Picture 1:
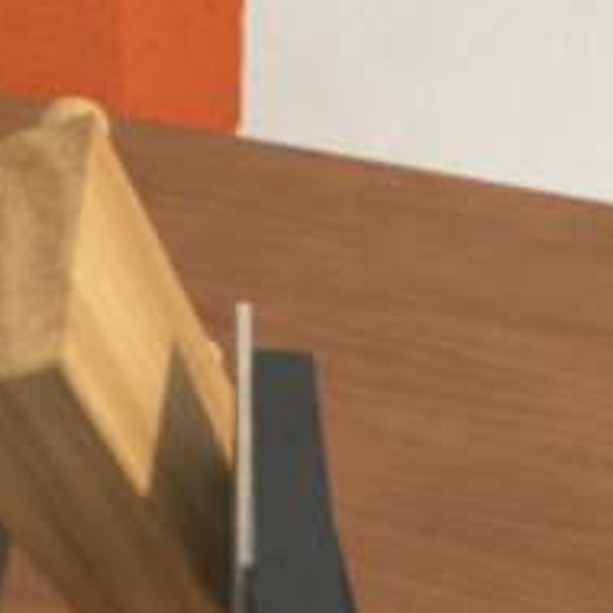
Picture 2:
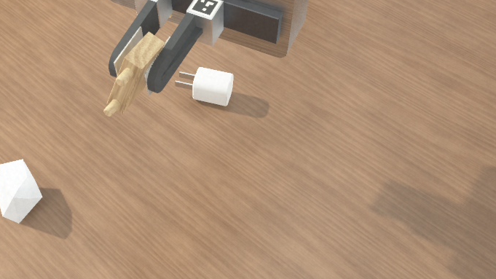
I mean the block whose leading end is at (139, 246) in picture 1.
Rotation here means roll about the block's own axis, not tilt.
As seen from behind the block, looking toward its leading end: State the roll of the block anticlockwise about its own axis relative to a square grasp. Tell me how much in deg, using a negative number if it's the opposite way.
20

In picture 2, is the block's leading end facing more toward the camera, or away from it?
Toward
